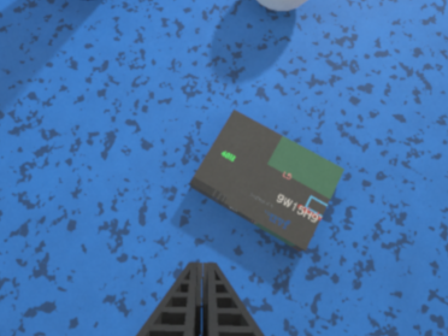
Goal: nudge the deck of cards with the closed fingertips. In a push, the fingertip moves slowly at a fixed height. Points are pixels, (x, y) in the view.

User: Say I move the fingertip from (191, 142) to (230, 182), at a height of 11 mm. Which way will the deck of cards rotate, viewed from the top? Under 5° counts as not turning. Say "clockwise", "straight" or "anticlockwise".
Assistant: anticlockwise
